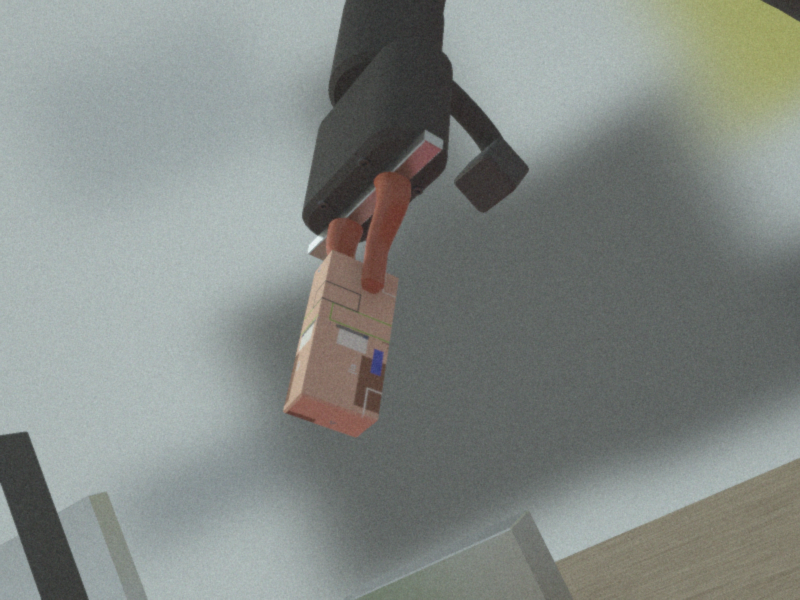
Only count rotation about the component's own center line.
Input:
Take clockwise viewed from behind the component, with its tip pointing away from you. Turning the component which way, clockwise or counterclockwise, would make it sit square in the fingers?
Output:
counterclockwise
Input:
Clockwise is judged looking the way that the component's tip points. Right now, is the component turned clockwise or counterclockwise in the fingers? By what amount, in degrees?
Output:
clockwise, 6°
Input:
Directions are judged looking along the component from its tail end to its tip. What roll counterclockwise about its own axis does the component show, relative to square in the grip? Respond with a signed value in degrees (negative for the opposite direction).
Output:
-6
